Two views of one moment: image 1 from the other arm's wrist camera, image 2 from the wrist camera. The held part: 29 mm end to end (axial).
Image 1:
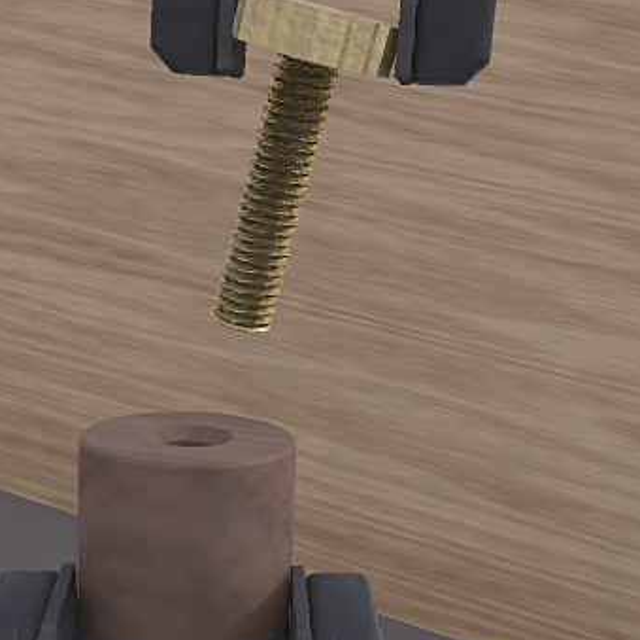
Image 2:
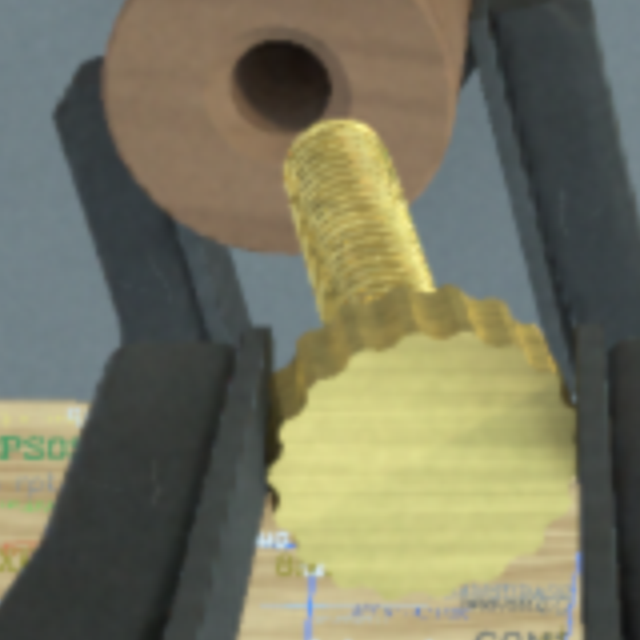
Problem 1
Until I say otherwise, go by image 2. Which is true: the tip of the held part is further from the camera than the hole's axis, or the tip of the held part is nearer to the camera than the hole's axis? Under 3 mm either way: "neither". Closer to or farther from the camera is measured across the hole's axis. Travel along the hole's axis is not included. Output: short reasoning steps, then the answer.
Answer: Image 2: tip at [335, 164], hole at [277, 95]
Image 1: tip at [239, 322], hole at [188, 435]
Let g be the gap along the axis, d the offset away from image 2's camera, and s the offset to the right in image 2
s ≈ 4.3 mm
In image 2 it looks 2.6 mm out along the axis: 0.38 g + 0.92 d - 0.03 s = 2.6
In image 1 it looks 10.8 mm out along the axis: 0.97 g - 0.21 d - 0.13 s = 10.8
Solving: g = 11.3 mm, d = -1.7 mm
Final answer: neither
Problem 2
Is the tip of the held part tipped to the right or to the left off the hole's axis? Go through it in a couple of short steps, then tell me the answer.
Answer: Tip at [335, 164]
20 mm back along its center line: [395, 359]
If it were straight, that would be at [293, 328]
The difference has a component of 106.6 px to the right
At about 20.82 px/mm, that's 106.6 / 20.82 = 5.1 mm
Its tail end leans asin(5.1 / 20) = 15° that way, so its tip points to the left
Final answer: Left
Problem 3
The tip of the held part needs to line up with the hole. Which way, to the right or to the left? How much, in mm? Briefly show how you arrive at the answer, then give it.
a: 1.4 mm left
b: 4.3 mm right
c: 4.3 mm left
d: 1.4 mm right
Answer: Tip at [335, 164], hole at [277, 95]
Gap along the axis ≈ 11.3 mm
Pushed straight in, it lands at [354, 90]
Its miss has a component of 72.2 px to the right
Scale that way ≈ 16.72 px/mm
Offset = 72.2 / 16.72 = 4.3 mm
Final answer: c
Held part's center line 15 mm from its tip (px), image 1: [280, 168]
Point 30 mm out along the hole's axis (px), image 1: [196, 118]
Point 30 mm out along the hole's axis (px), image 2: [202, 321]
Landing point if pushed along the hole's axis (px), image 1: [235, 438]
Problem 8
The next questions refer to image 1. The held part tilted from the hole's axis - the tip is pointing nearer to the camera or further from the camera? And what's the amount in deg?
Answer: 9 deg further
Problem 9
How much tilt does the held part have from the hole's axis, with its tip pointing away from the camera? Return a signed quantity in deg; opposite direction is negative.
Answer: 9
